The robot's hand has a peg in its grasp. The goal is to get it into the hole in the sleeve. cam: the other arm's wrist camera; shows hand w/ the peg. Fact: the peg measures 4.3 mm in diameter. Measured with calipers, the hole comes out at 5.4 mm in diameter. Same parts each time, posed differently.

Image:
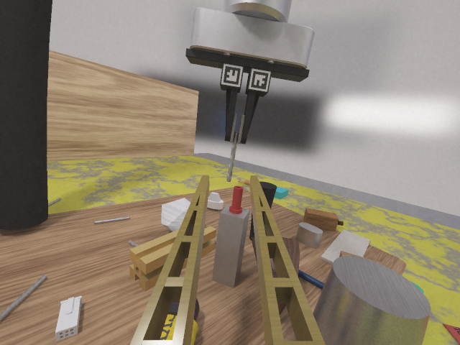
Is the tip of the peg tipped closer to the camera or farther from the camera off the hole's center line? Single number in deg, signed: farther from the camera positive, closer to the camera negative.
-0.2
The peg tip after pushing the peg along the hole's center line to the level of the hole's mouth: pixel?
(227, 187)

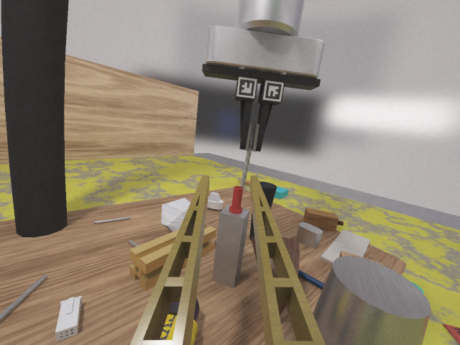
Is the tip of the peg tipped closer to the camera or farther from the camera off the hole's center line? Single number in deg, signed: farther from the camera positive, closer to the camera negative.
-0.4
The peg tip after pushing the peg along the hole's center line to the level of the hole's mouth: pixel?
(242, 187)

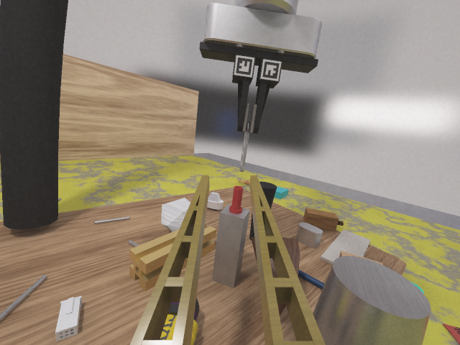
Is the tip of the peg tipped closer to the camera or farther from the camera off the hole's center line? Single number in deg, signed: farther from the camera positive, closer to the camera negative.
-2.8
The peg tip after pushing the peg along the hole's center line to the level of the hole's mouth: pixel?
(239, 187)

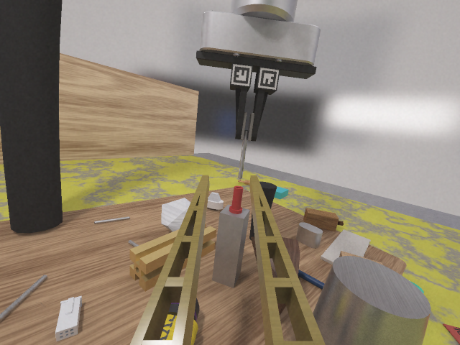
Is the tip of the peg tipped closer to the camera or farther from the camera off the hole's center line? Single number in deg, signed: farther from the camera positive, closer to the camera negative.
0.0
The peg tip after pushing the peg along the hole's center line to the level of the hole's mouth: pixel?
(238, 187)

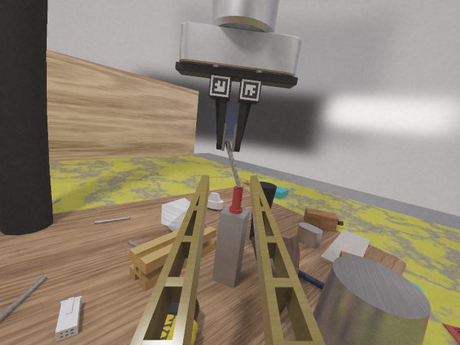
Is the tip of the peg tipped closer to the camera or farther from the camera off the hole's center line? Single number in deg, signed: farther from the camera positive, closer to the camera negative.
2.6
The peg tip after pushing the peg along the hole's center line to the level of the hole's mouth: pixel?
(239, 188)

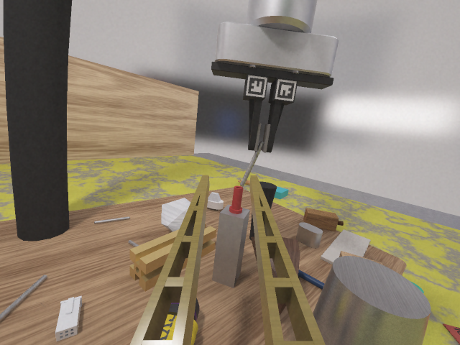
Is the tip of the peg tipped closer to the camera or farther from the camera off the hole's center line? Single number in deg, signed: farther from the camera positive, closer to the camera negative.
3.2
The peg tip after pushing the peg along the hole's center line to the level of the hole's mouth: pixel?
(241, 188)

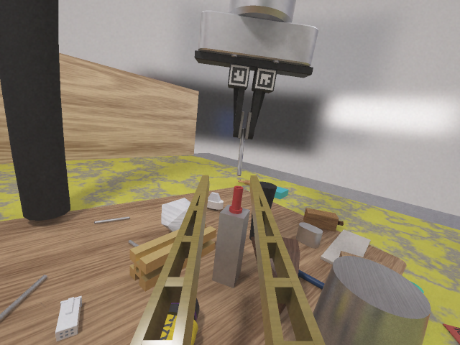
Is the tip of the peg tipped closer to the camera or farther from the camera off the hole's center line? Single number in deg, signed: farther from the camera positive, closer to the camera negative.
-12.1
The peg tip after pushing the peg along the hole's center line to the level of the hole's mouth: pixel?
(237, 187)
